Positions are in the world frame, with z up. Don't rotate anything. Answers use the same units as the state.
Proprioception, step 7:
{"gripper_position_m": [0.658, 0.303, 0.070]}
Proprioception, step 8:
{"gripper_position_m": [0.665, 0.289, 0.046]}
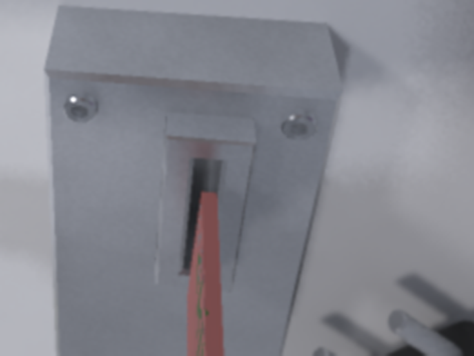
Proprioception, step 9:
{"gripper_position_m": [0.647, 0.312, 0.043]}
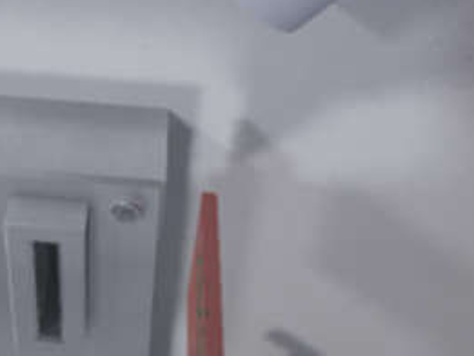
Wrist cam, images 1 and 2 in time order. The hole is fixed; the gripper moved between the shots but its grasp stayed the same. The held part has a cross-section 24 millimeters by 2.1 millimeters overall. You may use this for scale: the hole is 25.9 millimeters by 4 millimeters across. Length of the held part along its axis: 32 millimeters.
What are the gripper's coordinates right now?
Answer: [0.647, 0.312, 0.043]
